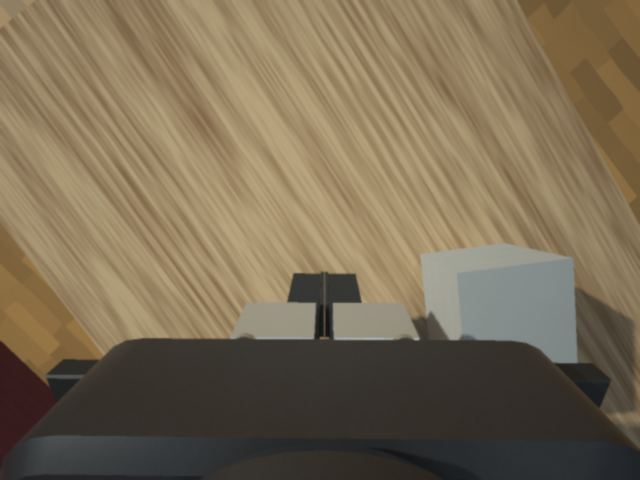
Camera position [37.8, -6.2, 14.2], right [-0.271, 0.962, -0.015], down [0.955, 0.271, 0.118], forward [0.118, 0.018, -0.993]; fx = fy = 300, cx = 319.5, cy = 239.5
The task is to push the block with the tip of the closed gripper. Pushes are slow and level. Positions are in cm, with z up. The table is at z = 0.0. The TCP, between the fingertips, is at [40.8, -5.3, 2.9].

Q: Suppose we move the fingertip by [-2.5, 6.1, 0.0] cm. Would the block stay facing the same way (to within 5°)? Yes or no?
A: No
